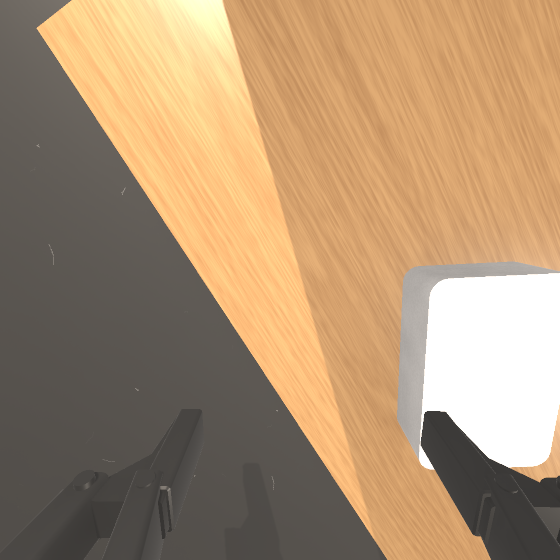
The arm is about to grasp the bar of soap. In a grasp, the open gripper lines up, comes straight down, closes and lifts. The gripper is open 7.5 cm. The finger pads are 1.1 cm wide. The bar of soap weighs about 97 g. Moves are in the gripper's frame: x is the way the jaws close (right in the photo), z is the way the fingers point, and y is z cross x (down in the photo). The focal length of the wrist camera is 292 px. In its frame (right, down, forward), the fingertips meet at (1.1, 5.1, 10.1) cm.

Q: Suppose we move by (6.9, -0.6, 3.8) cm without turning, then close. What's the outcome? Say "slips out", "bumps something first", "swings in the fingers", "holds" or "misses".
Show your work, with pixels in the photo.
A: Open fingertips: (372, 358) and (535, 359)
Their height above the table: 0.8 cm
Way in: clear.
The fingers overlap it by 1.7 cm from their tips.
Width at the pads: 5.5 cm
Once gripped, the pads press on it head-on.
Weight: about 97 g
Center of mass: (473, 363), 0.1 cm horizontally from the middle of where it's gripped
The pads can hold that.
Answer: holds

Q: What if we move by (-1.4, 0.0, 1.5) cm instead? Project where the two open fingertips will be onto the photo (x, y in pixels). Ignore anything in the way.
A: (178, 398) and (367, 400)

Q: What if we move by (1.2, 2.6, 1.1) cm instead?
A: (245, 462) and (432, 464)
